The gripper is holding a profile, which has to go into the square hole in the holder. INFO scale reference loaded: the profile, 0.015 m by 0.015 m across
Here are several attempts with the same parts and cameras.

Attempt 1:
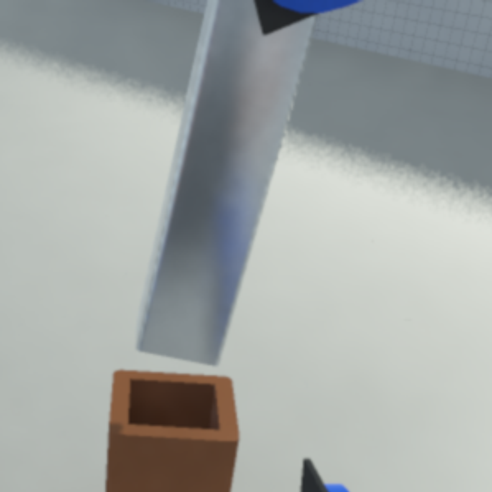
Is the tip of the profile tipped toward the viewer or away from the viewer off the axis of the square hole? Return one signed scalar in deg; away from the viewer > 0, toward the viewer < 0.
-5
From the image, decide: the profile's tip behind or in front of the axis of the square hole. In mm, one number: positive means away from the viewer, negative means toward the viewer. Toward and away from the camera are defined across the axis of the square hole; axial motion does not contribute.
0.4
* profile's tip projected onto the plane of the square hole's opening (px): x=170, y=402

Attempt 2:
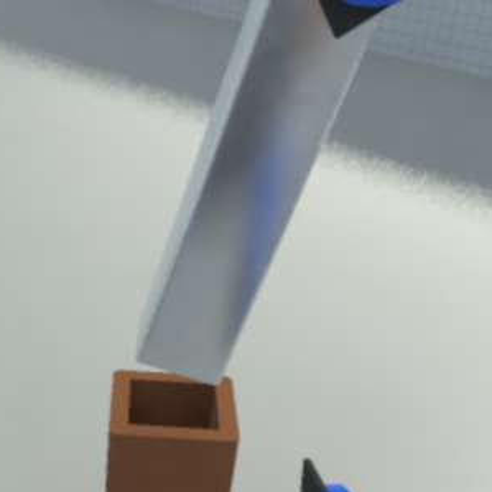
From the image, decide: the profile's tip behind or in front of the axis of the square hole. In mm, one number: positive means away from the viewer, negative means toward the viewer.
-5.9
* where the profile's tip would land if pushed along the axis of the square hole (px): x=170, y=419

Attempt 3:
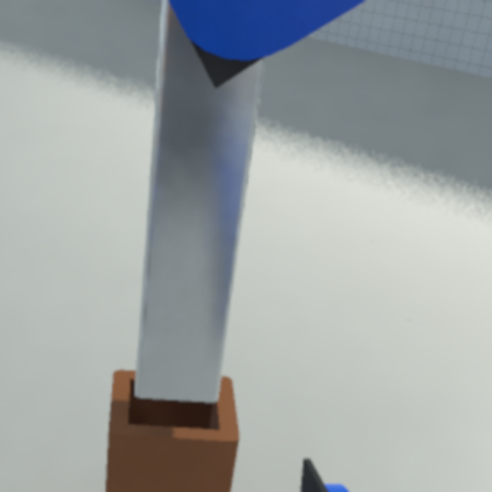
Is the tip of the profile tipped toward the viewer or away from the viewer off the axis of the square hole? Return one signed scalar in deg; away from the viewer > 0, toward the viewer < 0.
0
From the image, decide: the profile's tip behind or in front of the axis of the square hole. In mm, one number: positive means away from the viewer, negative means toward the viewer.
0.0
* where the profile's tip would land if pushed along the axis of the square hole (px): x=173, y=403

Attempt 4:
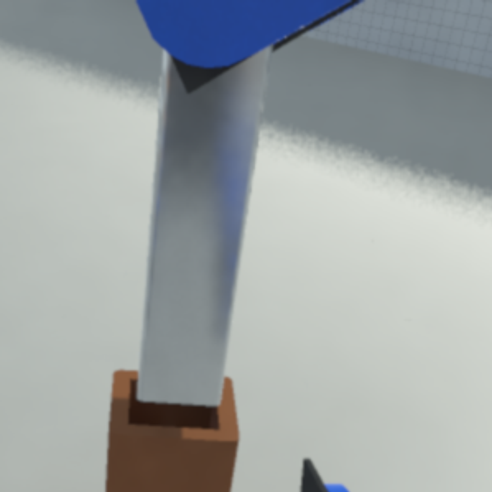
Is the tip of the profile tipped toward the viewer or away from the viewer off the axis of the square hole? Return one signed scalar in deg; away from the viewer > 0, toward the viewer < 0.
0
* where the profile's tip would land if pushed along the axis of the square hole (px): x=175, y=403

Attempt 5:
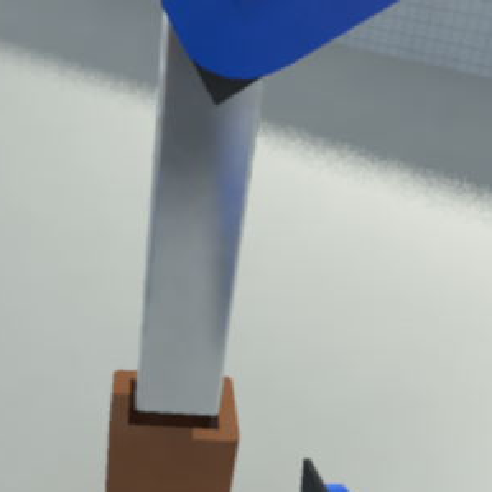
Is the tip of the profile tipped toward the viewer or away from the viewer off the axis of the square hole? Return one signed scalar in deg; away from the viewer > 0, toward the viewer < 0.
0
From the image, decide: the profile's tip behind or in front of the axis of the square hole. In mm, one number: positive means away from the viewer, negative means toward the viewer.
-0.8
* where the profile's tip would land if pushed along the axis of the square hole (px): x=174, y=405

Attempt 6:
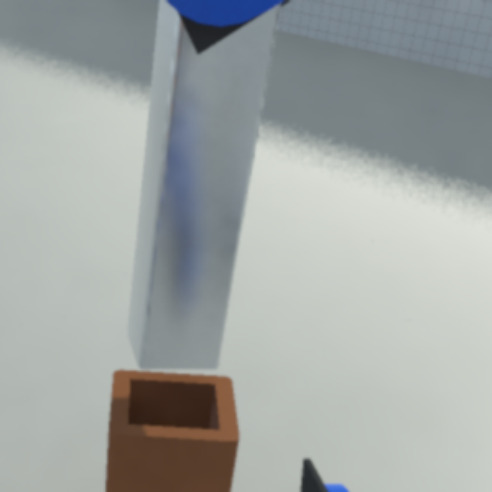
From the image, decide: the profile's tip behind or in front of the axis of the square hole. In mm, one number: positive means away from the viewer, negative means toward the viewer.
4.9
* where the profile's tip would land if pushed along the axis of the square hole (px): x=167, y=389

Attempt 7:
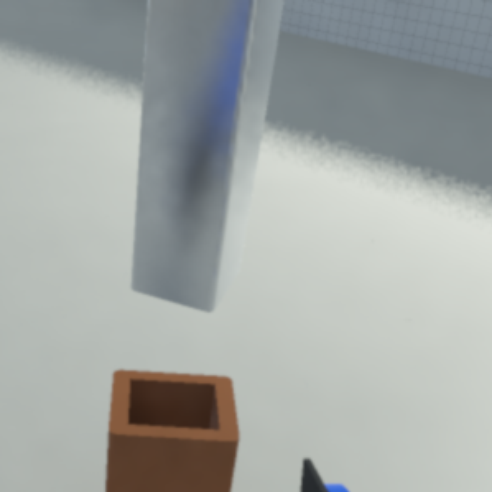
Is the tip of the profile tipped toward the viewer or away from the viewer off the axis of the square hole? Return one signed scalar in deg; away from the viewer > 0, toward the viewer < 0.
10
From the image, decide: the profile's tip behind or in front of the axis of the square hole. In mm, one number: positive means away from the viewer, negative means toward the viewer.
0.2
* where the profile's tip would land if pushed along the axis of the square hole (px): x=173, y=402
